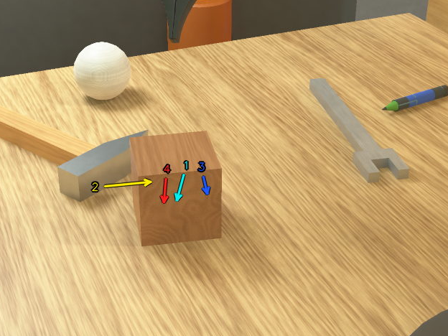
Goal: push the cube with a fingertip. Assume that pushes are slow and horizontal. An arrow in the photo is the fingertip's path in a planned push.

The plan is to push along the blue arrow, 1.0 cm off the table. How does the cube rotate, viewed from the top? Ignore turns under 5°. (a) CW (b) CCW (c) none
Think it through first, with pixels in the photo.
The push goes from [203, 176] to [207, 193].
In the photo, it goes mostly down.
The center of mass is at [174, 187]. Projected to the push's height, it's at [175, 210].
The push's line passes right of the center of mass.
Pushing down, right of the center of mass, turns it clockwise.
Answer: a
